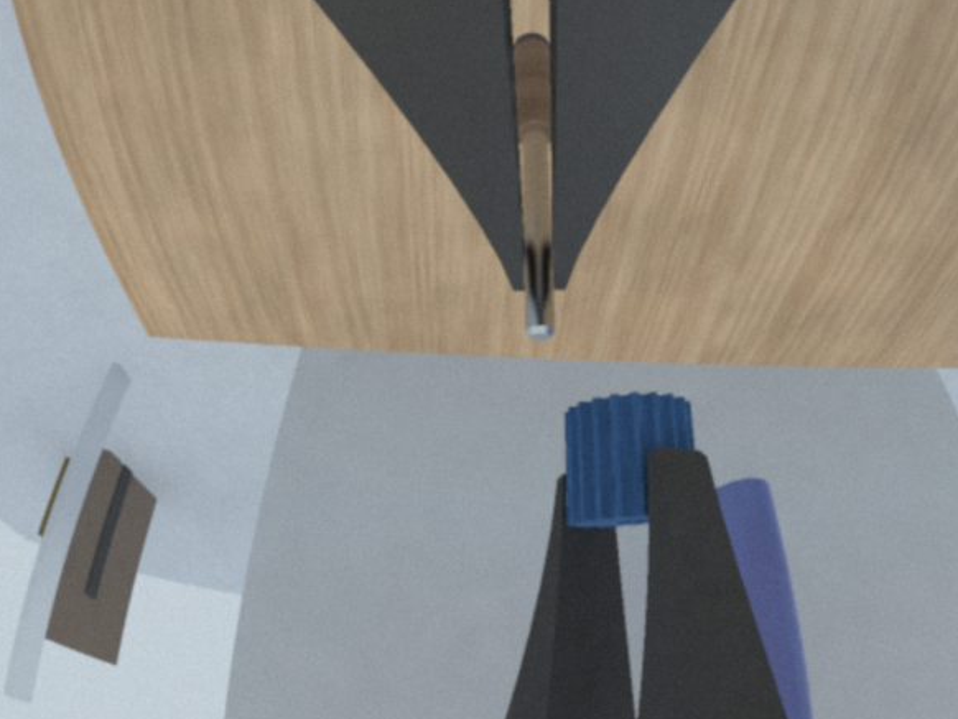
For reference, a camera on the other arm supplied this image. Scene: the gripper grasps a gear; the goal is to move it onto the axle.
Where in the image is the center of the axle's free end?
(540, 337)
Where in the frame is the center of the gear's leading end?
(627, 411)
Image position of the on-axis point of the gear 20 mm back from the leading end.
(633, 505)
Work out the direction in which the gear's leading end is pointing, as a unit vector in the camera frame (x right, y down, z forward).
[0.00, -0.91, 0.42]
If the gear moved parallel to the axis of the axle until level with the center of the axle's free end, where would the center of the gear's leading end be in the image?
(623, 354)
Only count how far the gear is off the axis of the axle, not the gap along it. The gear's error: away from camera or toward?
Away from the camera.
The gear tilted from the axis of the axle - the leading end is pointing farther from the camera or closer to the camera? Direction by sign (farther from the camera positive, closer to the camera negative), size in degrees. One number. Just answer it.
0
